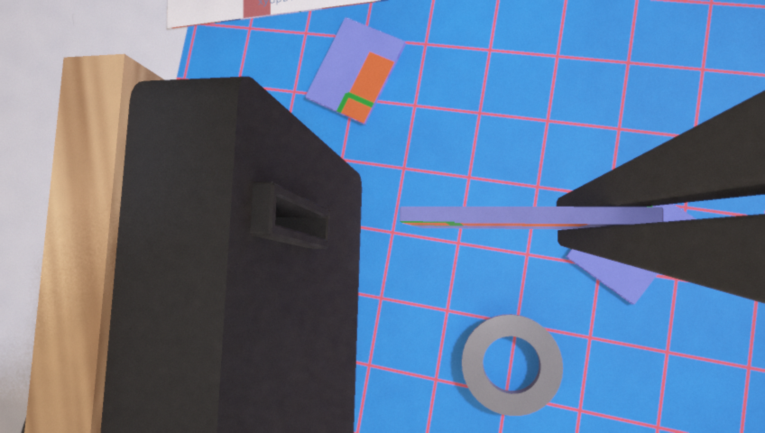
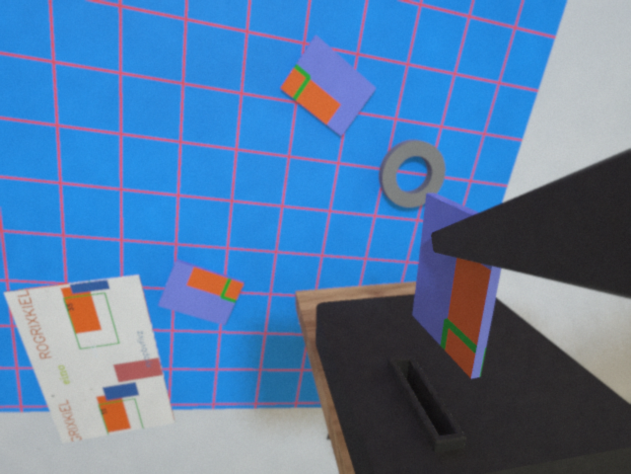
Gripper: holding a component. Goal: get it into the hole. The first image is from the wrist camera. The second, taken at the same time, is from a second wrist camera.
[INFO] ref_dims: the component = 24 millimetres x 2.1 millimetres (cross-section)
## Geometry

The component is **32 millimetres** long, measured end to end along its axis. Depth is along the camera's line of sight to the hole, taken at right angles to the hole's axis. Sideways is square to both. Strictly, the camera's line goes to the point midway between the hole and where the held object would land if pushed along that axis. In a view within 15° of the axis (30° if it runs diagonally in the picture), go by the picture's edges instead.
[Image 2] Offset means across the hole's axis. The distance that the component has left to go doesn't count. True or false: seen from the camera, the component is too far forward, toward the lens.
True
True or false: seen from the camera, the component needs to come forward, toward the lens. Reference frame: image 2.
False
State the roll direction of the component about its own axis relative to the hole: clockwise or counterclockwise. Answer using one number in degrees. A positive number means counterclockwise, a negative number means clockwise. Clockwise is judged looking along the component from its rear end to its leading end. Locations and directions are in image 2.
+4
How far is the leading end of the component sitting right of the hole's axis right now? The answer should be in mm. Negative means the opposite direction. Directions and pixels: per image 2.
+2.9
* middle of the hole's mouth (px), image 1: [305, 220]
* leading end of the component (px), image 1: [411, 218]
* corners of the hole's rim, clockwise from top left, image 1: [277, 195], [328, 217], [327, 239], [276, 223]
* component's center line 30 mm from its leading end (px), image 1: [621, 220]
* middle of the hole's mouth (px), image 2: [422, 392]
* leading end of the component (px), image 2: [442, 343]
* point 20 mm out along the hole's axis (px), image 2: [431, 325]
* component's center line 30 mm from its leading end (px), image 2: [460, 216]
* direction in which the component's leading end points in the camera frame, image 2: [-0.01, 0.94, 0.35]
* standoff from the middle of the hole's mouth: 18.5 mm
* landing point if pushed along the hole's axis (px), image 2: [432, 406]
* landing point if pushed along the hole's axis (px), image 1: [295, 218]
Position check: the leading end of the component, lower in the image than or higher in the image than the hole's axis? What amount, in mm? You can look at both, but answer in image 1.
higher, 0.4 mm
